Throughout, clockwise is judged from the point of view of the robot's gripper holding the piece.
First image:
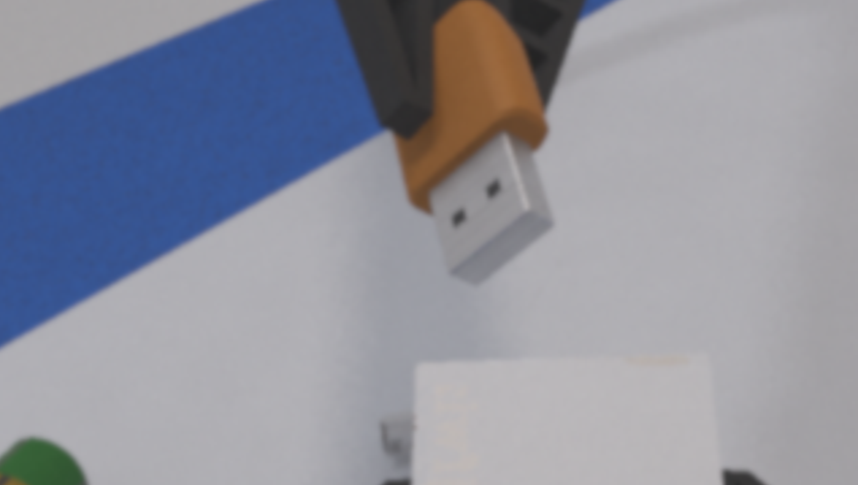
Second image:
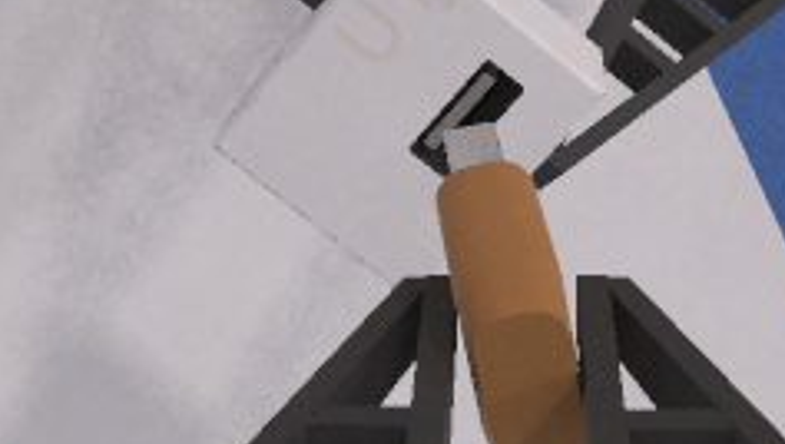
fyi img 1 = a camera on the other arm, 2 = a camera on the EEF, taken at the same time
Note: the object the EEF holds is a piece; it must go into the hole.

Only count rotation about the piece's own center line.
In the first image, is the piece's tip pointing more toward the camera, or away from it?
Toward
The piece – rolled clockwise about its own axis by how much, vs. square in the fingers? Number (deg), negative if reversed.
-9
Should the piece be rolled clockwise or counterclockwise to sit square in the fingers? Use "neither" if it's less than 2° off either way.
Clockwise
